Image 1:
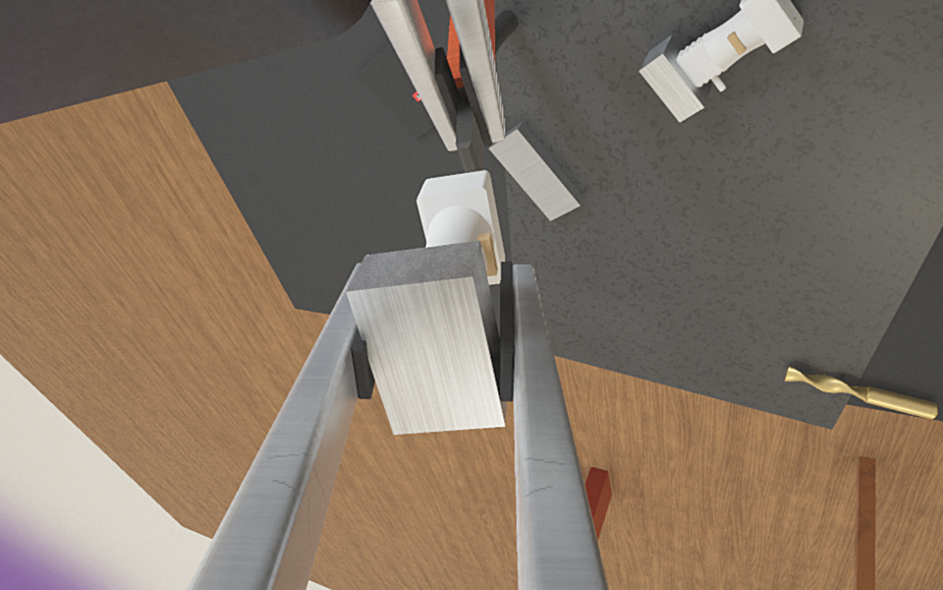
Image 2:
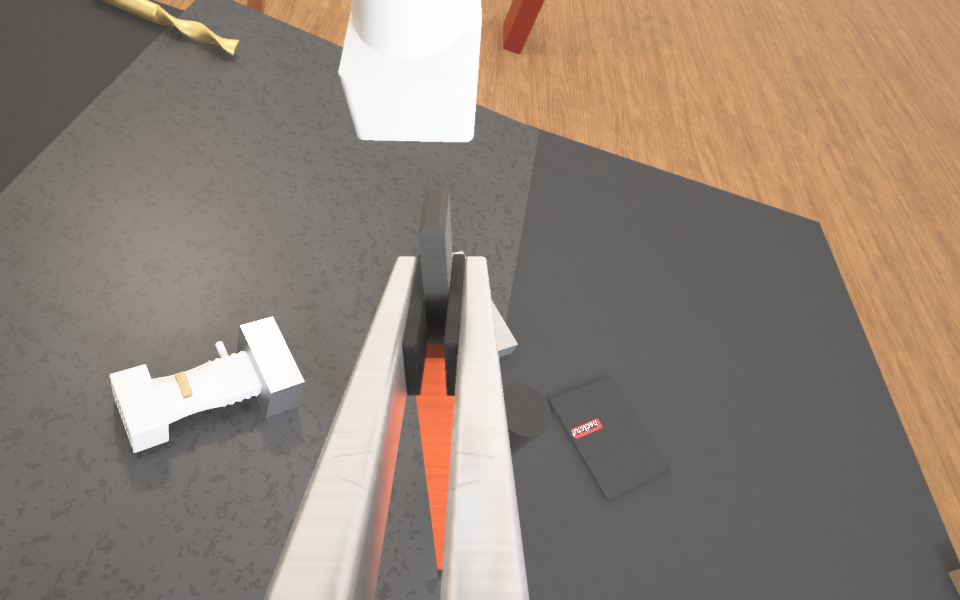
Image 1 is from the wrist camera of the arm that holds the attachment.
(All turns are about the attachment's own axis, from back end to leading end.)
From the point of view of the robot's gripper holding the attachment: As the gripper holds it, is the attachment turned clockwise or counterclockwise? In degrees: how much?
10° counterclockwise
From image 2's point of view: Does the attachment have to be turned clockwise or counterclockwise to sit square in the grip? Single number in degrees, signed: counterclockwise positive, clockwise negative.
-10
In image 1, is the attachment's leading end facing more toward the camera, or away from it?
away
